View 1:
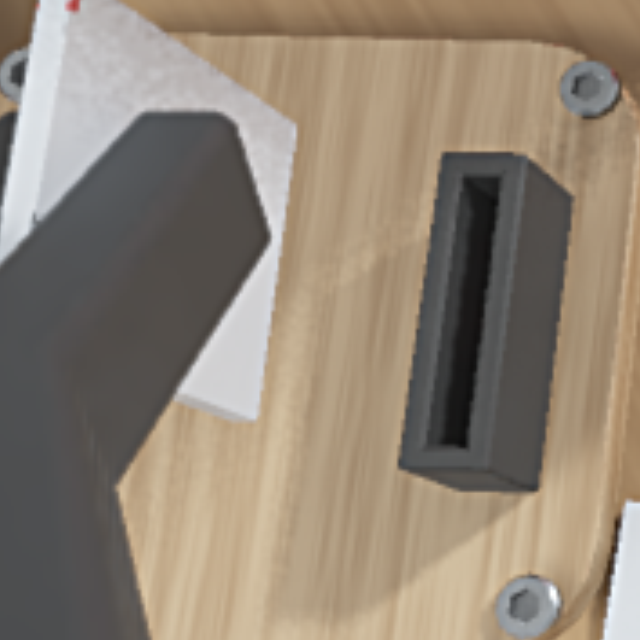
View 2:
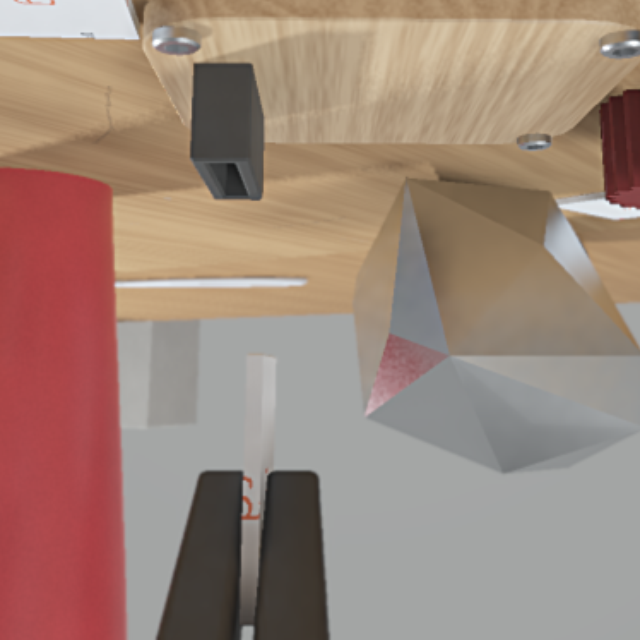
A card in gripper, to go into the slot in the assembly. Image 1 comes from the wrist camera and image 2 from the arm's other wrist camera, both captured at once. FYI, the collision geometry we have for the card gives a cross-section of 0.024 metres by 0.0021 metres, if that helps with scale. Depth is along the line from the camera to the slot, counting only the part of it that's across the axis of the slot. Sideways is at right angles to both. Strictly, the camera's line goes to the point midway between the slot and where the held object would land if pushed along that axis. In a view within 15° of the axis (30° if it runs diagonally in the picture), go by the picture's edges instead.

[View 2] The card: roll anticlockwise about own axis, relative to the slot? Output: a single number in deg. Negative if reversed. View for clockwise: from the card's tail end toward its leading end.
1

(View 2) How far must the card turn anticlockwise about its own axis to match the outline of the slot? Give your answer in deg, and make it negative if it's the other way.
-1

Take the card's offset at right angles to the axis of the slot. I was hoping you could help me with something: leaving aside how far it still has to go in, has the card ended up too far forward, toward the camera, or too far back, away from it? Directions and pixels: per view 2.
forward

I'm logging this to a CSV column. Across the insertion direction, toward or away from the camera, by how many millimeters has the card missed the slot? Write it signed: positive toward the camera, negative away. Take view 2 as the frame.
4
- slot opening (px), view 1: (462, 307)
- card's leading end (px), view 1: (265, 270)
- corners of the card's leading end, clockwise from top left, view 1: (272, 126), (298, 126), (258, 421), (231, 421)
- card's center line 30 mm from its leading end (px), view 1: (46, 154)
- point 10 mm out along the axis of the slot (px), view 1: (418, 280)
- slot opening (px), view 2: (229, 182)
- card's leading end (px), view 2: (262, 355)
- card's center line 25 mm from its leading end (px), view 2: (258, 546)
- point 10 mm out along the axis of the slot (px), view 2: (228, 249)
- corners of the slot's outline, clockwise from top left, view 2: (207, 164), (234, 164), (248, 198), (225, 198)
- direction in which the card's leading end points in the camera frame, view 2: [0.00, -0.97, 0.23]
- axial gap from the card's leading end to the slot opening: 25 mm
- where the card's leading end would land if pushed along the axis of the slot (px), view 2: (266, 178)
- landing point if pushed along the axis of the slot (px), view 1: (396, 339)

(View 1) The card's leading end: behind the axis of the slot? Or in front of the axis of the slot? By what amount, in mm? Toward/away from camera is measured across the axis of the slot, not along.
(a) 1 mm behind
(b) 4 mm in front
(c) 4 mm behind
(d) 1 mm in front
c
